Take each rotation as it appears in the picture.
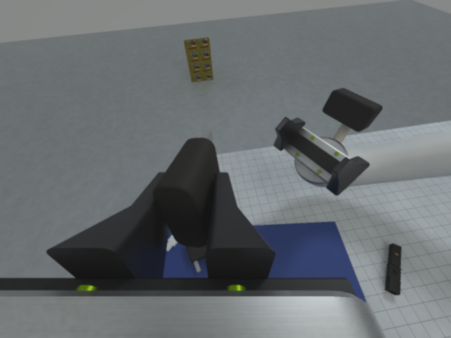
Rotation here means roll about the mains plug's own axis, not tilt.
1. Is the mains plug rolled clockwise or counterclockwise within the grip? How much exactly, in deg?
Counterclockwise, 8°
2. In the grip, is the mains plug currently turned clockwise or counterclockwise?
Counterclockwise
